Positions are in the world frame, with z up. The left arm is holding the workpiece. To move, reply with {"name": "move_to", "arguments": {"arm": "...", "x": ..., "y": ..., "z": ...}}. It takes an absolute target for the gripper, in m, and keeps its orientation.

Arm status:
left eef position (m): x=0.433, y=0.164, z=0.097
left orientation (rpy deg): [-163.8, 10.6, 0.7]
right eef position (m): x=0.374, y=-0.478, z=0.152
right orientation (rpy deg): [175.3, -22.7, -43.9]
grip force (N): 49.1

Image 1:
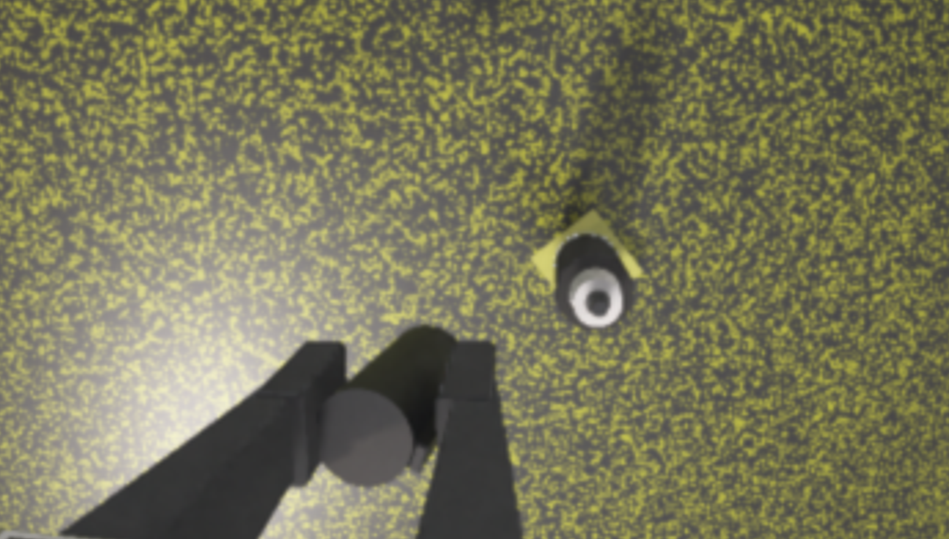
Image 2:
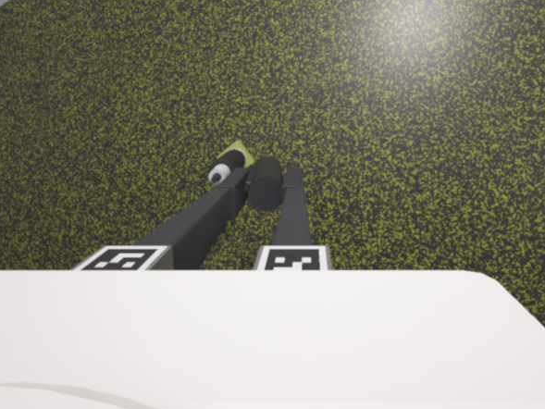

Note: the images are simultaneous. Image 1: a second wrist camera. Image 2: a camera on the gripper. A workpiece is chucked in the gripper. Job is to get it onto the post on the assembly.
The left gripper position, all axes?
x=0.433, y=0.164, z=0.097
